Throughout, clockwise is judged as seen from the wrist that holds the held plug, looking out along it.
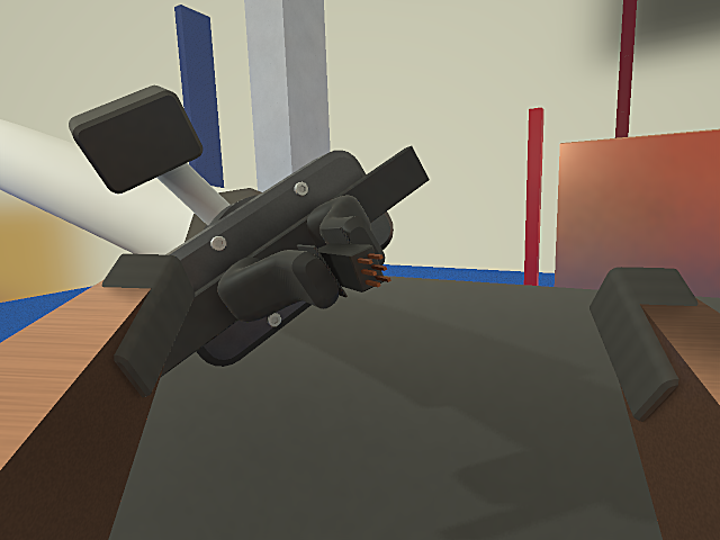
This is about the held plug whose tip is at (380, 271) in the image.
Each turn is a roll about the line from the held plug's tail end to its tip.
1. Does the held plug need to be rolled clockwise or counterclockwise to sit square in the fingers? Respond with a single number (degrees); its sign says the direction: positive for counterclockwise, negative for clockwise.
-12
